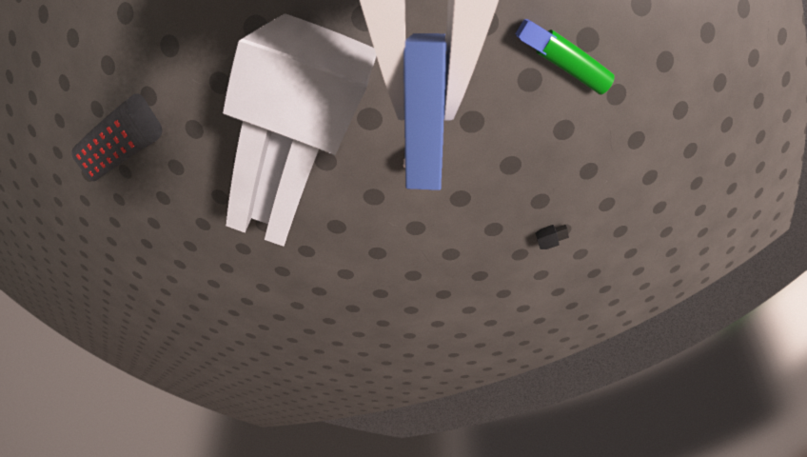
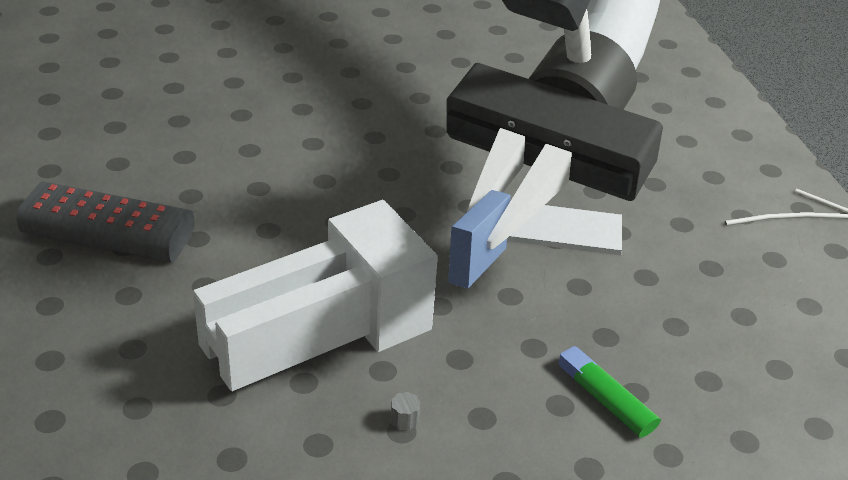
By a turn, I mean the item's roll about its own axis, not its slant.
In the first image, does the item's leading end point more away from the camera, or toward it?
away

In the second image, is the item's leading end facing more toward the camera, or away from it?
toward

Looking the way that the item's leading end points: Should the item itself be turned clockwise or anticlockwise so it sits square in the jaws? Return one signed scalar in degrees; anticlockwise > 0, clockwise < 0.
5

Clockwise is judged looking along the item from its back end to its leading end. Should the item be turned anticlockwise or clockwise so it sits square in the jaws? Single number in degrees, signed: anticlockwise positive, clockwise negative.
5

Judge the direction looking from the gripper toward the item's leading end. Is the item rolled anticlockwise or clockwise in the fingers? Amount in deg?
clockwise, 5 degrees
